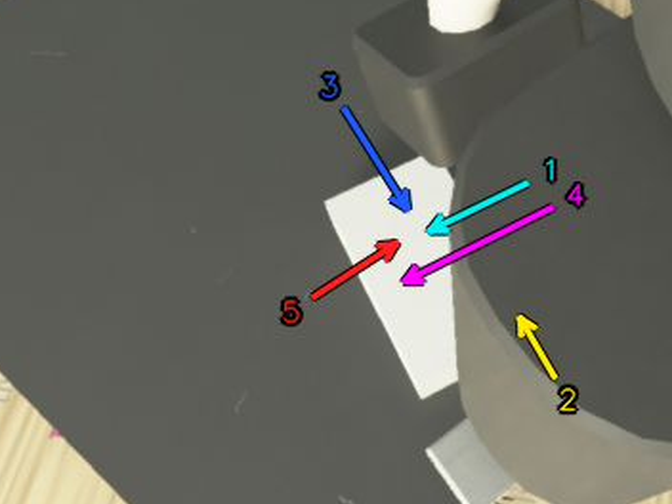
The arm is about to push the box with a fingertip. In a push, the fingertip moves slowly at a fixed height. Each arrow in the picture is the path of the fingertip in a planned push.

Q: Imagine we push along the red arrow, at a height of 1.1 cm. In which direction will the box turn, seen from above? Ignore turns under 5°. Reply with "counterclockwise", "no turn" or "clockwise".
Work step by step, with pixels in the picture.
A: The push goes from (313, 296) to (395, 243).
In the picture, it goes mostly right.
The center of mass is at (428, 271).
The push's line passes above the center of mass.
Pushing right, above the center of mass, turns it clockwise.
Answer: clockwise
